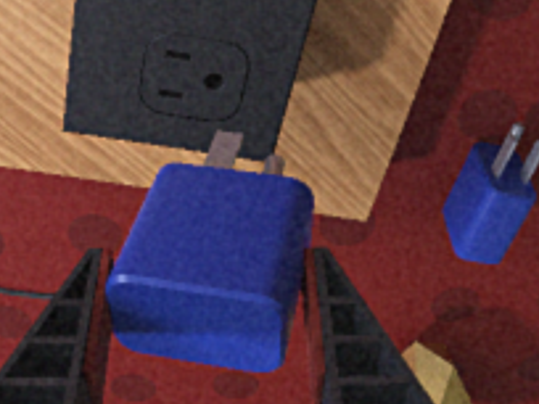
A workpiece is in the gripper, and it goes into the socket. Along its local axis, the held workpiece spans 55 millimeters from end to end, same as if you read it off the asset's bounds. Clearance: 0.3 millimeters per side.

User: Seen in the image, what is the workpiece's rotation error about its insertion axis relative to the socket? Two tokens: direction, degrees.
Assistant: anticlockwise 11
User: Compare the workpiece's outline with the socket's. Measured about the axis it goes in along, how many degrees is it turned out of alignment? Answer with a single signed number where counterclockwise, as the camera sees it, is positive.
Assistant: +11 degrees
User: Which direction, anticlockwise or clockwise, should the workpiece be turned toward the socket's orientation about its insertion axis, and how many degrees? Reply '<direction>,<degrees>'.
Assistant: clockwise,11
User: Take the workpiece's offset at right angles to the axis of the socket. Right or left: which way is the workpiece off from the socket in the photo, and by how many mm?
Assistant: Right, 15.5 mm
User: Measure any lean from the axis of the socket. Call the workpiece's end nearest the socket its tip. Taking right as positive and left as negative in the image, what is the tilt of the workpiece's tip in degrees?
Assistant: 12°
